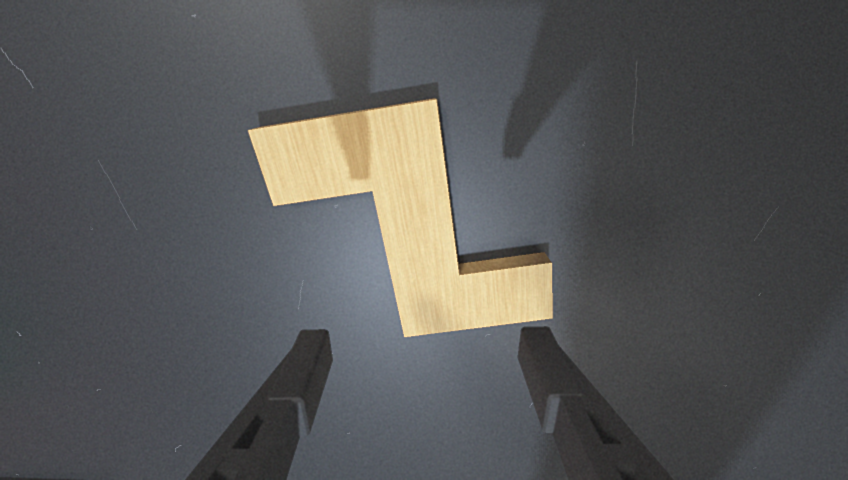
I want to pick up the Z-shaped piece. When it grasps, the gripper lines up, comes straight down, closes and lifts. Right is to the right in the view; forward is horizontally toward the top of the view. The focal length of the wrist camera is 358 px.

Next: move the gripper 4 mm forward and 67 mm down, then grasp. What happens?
It's held firmly, and lifts cleanly.

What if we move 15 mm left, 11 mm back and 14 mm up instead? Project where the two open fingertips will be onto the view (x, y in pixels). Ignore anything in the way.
(257, 423) and (462, 420)
